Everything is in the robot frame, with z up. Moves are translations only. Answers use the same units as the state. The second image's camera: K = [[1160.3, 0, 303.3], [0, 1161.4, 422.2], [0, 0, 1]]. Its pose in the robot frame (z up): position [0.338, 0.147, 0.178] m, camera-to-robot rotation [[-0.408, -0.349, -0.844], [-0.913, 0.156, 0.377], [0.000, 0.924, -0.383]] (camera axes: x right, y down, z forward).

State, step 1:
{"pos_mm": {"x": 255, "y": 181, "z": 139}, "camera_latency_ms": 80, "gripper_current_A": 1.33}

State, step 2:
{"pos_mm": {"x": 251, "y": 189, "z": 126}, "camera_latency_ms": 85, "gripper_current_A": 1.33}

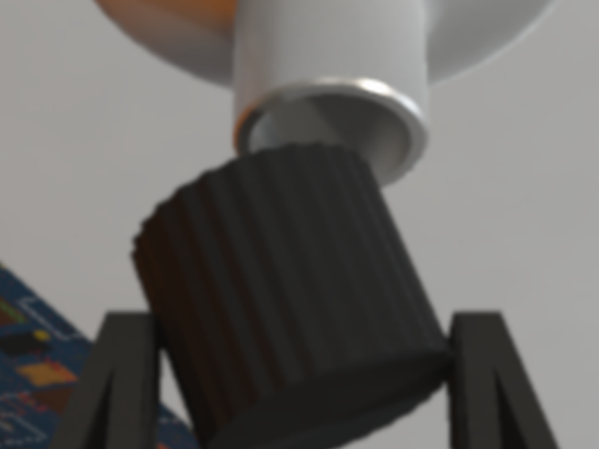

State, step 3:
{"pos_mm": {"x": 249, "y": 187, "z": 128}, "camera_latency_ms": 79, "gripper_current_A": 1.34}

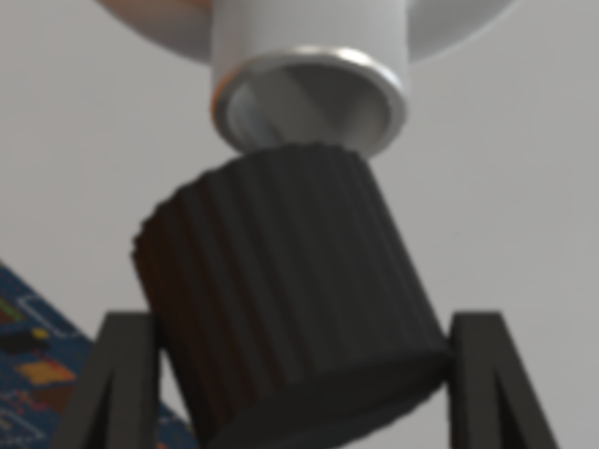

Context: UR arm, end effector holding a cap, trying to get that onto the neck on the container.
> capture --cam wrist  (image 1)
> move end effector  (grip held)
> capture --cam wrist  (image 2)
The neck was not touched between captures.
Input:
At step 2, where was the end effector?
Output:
{"x": 251, "y": 189, "z": 126}
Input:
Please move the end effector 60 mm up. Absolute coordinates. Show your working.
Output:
Now at {"x": 249, "y": 187, "z": 128}
Move by {"x": 0, "y": 0, "z": 60}
x: 249 + 0 = 249
y: 187 + 0 = 187
z: 128 + 60 = 188
Final answer: {"x": 249, "y": 187, "z": 188}
